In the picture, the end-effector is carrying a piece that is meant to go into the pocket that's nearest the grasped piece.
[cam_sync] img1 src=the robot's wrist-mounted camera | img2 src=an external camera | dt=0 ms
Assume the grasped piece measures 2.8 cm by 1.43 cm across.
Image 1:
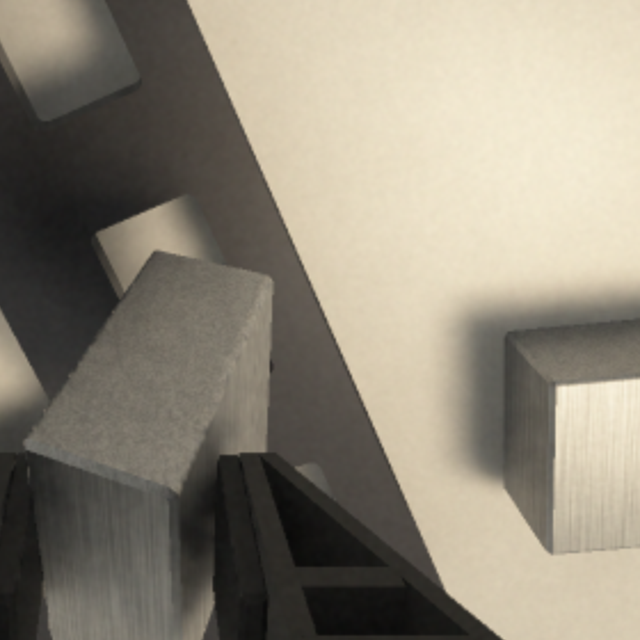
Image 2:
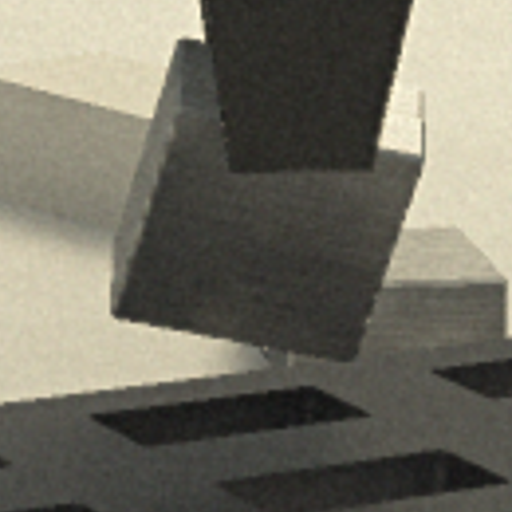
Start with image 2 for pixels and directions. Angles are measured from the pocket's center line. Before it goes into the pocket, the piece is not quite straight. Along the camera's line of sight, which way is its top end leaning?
Toward the camera

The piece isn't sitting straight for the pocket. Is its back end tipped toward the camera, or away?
Toward

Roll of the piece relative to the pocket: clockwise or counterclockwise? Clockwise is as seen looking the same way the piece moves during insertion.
clockwise
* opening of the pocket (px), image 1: [184, 305]
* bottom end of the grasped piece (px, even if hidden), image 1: [212, 354]
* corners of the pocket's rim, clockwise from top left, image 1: [87, 236], [193, 191], [276, 372], [175, 412]
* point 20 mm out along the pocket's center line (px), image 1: [196, 392]
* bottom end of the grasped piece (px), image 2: [232, 305]
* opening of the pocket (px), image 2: [230, 415]
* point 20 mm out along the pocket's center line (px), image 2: [234, 242]
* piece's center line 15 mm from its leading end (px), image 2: [267, 202]
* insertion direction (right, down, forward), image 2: [-0.05, 0.99, 0.16]
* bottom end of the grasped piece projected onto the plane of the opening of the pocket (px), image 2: [230, 409]
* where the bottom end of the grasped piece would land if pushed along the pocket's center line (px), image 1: [202, 306]

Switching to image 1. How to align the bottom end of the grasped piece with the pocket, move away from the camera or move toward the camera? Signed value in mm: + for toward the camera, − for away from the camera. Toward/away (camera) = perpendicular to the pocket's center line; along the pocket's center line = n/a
1
